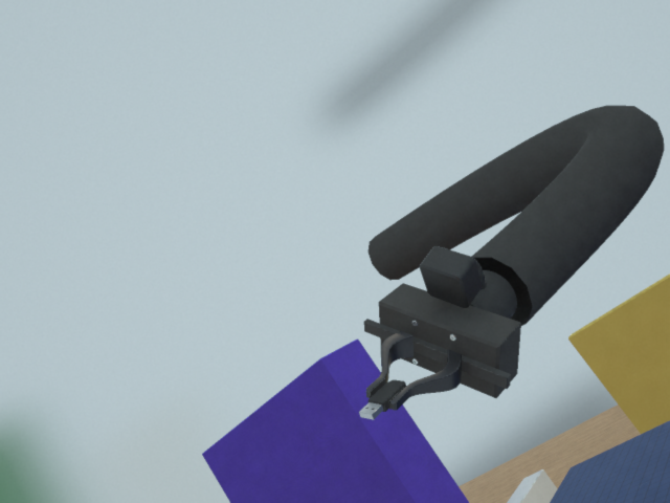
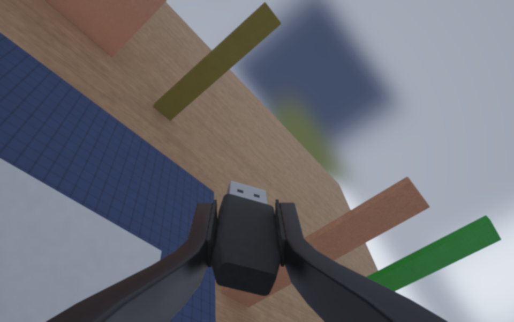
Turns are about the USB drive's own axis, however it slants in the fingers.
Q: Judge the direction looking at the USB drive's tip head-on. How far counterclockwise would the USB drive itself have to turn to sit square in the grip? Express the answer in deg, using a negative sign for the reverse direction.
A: -18
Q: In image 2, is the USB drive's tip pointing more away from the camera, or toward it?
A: away
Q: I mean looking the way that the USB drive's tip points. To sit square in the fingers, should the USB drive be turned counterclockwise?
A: yes
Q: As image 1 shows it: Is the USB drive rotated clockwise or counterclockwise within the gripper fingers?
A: counterclockwise
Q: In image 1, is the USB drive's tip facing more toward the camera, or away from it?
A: toward
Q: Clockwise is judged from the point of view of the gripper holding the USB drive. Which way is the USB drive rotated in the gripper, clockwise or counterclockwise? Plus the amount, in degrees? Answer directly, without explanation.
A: 18 degrees clockwise
